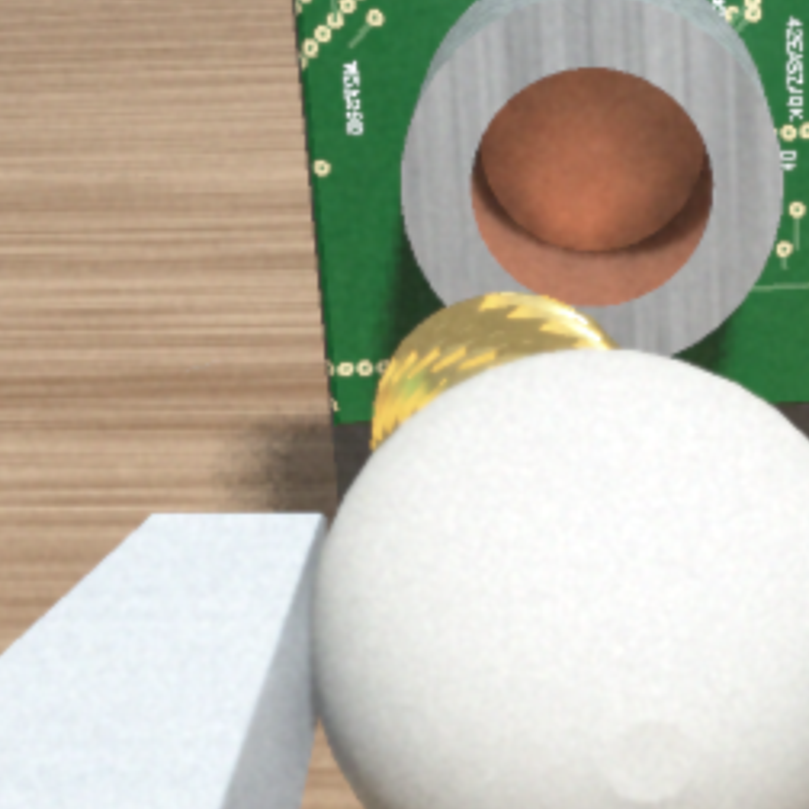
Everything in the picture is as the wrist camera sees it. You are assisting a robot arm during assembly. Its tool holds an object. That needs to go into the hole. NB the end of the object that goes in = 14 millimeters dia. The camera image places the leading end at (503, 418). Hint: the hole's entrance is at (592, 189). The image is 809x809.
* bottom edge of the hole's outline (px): (592, 306)
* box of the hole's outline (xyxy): [470, 67, 712, 306]
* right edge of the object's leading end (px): (633, 411)
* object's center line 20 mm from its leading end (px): (563, 559)
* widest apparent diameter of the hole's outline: 243 px
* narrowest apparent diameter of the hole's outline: 238 px
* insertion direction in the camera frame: [0.00, -0.39, 0.92]
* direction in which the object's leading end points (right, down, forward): [-0.16, -0.38, 0.91]
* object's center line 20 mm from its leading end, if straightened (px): (488, 563)
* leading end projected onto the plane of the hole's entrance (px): (522, 239)
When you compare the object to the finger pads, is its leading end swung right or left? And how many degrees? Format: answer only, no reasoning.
9° left
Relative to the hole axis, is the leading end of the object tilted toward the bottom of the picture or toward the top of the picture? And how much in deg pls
0°
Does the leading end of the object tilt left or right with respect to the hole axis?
left
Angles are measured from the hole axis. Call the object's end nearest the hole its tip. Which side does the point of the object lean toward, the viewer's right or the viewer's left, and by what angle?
The viewer's left, 9°
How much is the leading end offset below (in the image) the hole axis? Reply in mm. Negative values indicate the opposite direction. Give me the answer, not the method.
3.3
